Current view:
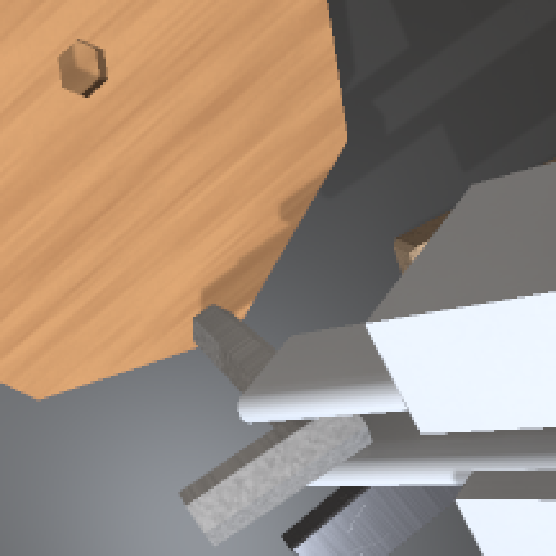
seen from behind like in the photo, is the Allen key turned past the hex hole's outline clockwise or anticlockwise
clockwise

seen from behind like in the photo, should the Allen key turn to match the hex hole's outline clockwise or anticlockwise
anticlockwise

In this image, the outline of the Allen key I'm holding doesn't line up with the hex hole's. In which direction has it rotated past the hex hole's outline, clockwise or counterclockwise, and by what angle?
Clockwise, 5.6°.

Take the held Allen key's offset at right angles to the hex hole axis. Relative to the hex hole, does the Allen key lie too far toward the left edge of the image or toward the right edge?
It lies too far toward the right edge.

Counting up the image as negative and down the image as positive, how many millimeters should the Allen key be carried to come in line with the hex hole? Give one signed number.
-39.8 mm
